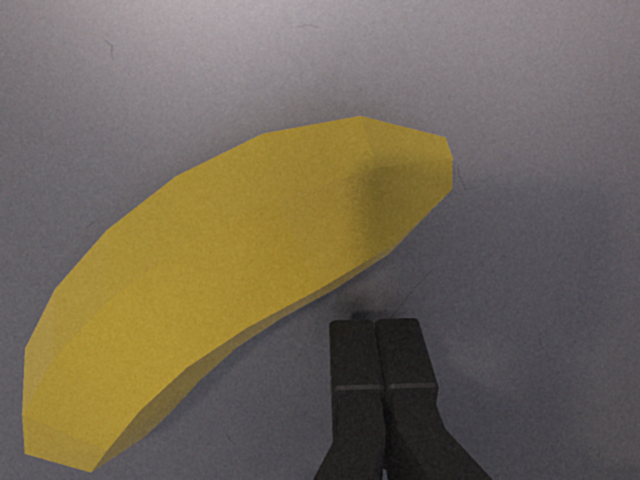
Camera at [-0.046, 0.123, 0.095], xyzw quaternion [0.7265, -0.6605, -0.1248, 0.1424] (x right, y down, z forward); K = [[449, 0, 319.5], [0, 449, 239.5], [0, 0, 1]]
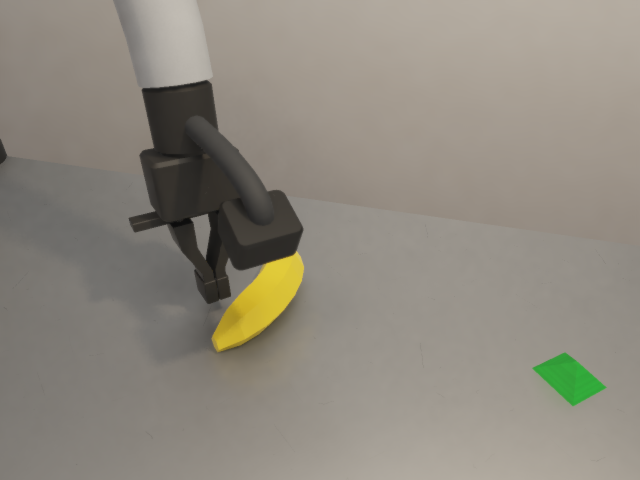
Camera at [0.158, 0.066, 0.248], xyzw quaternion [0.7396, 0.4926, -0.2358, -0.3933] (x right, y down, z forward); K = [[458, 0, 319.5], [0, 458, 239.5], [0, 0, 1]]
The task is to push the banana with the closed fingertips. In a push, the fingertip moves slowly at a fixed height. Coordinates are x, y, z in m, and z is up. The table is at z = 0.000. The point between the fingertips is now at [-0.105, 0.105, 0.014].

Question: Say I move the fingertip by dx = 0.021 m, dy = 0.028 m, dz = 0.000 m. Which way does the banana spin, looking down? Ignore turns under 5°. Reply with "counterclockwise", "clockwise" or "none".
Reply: counterclockwise
